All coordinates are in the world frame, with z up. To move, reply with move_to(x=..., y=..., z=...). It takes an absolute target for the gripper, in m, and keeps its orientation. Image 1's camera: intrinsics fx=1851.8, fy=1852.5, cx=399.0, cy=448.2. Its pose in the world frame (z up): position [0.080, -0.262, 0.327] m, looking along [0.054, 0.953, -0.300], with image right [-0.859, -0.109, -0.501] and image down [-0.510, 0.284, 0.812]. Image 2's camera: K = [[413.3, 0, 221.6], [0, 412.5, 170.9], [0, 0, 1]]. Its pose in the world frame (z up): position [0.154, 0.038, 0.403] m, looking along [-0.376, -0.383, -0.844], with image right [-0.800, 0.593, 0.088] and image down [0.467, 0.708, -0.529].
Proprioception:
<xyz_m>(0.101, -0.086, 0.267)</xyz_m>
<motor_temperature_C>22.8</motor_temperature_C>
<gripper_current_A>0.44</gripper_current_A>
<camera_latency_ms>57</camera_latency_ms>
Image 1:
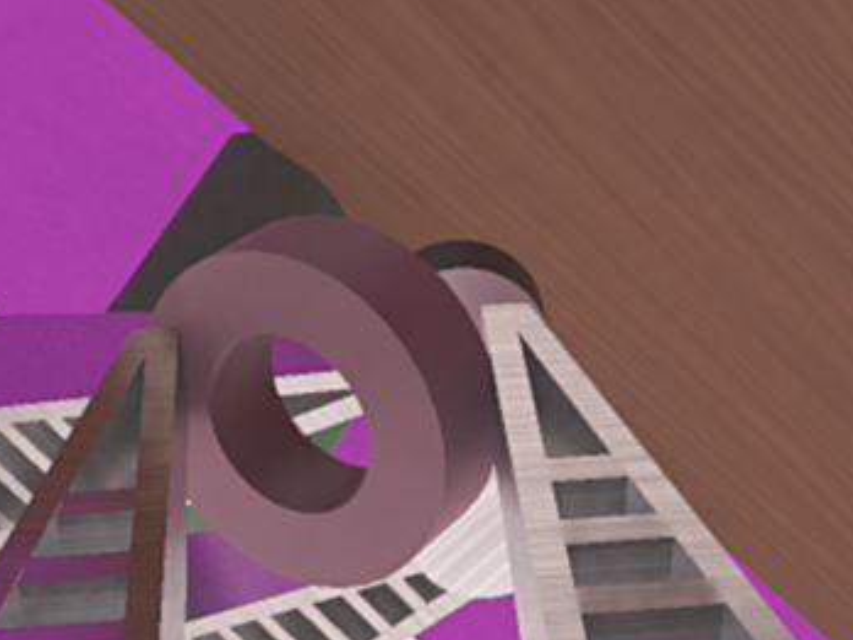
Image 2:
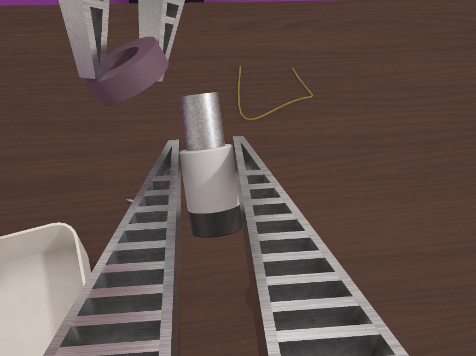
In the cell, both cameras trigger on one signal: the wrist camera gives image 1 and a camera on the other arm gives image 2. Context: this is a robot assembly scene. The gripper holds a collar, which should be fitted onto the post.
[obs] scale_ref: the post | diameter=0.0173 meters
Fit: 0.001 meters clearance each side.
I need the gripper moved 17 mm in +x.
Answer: move_to(x=0.118, y=-0.086, z=0.267)
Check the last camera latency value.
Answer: 57 ms
